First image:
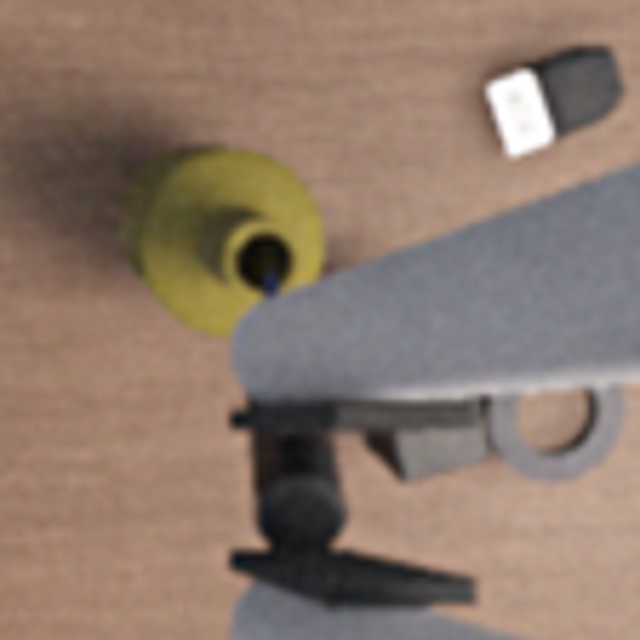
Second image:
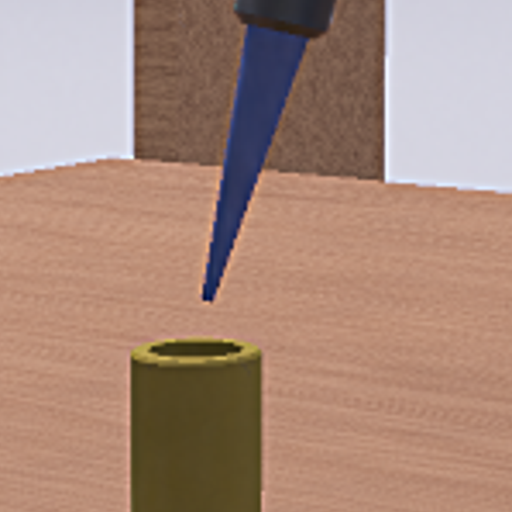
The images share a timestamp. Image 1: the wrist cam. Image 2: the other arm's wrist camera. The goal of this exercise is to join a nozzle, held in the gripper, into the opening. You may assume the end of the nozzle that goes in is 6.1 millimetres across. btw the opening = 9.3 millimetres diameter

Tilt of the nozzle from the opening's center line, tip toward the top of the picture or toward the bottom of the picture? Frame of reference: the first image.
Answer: up

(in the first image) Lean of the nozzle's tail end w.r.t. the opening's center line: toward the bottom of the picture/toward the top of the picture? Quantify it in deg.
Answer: down, 14 degrees

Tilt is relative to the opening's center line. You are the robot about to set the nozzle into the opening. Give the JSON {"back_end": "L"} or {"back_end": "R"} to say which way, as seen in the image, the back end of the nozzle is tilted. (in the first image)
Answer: {"back_end": "L"}

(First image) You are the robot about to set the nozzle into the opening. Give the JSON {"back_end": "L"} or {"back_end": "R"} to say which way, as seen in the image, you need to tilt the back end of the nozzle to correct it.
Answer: {"back_end": "R"}

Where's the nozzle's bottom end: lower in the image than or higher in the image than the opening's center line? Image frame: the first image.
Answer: lower

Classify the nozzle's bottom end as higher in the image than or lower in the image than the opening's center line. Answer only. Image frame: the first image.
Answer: lower
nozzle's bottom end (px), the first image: (268, 275)
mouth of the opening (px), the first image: (264, 262)
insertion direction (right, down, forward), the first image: [-0.15, -0.20, 0.97]
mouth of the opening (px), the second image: (195, 349)
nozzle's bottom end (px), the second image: (207, 300)
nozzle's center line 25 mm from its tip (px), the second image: (273, 48)
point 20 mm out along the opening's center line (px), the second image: (195, 144)
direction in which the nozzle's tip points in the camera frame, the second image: [-0.22, 0.96, 0.19]
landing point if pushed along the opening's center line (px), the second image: (207, 347)
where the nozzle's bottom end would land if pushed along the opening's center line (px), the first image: (263, 272)

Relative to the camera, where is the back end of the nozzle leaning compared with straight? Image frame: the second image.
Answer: Away from the camera

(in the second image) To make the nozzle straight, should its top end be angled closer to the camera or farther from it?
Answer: It should be angled closer to the camera.
